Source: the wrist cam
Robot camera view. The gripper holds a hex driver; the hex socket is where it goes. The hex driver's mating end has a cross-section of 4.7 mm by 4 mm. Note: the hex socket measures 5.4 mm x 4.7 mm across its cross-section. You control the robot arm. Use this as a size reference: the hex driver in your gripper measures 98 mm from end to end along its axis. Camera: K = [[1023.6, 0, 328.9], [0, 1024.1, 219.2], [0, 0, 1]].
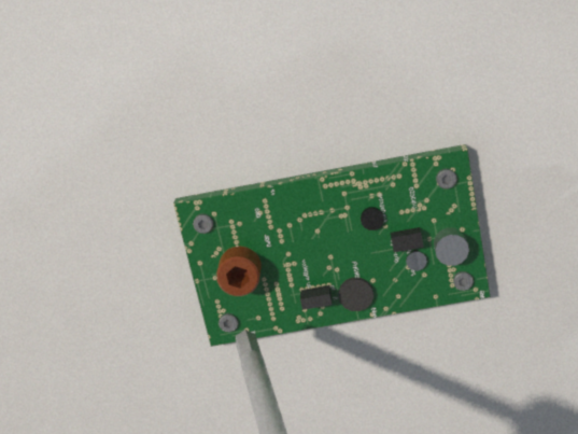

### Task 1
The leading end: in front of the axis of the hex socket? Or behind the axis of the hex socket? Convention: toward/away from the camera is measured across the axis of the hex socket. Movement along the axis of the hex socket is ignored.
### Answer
Behind

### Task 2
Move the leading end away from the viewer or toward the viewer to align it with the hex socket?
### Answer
Toward

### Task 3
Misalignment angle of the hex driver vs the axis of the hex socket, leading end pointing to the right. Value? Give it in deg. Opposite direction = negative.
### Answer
-11

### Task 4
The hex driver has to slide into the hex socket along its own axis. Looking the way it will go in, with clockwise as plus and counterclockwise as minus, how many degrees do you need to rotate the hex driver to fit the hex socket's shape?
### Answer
-11°

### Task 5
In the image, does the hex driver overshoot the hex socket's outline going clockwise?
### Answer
Yes.

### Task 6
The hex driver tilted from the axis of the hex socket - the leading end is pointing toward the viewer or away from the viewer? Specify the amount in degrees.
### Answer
Away, 3°

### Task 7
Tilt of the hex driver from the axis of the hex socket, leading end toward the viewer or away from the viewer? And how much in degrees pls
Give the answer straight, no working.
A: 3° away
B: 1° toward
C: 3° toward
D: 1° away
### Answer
A

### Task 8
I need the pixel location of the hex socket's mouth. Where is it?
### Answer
(237,277)

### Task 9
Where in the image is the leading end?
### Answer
(245,339)

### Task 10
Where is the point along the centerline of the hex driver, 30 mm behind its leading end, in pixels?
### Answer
(266,411)

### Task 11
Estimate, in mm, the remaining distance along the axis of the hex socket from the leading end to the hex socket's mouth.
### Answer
12 mm

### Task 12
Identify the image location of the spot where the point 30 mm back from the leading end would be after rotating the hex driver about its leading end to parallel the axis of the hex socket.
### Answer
(232,415)

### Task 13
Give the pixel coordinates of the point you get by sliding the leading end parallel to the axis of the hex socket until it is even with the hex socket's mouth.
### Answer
(249,314)
